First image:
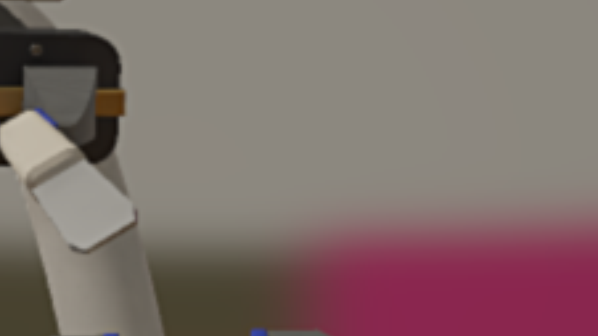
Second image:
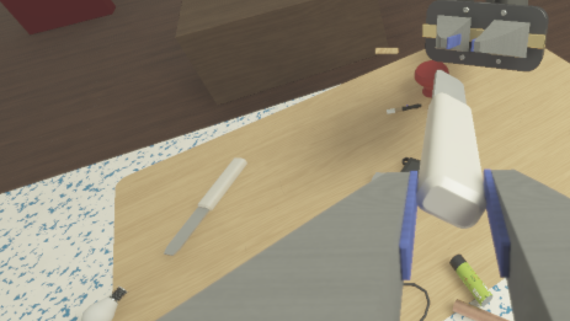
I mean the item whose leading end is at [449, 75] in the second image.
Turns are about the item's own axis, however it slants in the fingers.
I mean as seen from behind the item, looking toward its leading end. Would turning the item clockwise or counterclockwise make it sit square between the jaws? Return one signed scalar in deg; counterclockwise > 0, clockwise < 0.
30.2
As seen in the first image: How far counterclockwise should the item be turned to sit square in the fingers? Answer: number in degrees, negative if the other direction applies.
-30.2
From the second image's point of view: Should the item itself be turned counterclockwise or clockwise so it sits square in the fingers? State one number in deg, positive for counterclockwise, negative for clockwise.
30.2
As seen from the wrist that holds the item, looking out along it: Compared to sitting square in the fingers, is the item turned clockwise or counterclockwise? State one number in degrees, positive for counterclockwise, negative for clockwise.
-30.2
